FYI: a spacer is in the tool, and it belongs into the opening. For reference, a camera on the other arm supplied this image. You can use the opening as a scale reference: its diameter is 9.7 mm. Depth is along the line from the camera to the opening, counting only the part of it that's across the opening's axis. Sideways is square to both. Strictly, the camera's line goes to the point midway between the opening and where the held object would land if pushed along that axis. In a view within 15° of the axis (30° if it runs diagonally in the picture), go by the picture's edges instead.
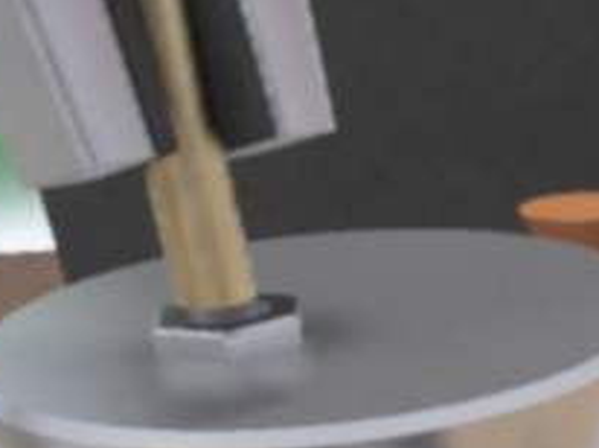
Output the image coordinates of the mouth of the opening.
(227, 311)
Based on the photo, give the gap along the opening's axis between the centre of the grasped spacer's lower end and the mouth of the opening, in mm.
5.4 mm
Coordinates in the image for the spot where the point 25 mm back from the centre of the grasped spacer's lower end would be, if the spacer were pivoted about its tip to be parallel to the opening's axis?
(158, 35)
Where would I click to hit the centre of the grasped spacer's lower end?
(217, 298)
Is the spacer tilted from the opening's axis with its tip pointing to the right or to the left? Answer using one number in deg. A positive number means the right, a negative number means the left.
+1
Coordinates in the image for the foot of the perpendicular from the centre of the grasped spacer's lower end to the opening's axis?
(217, 265)
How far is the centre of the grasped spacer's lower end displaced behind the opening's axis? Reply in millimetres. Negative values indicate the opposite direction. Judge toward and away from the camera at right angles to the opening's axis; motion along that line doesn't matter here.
-14.2
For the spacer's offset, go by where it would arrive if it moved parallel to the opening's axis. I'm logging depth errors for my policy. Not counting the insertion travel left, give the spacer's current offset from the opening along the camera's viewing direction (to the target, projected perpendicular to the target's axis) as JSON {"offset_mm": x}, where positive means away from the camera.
{"offset_mm": -14.2}
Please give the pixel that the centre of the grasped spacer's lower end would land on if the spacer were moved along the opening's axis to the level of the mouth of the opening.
(228, 347)
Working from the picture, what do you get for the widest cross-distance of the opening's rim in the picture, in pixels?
86 px
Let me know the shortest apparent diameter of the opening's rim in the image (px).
22 px
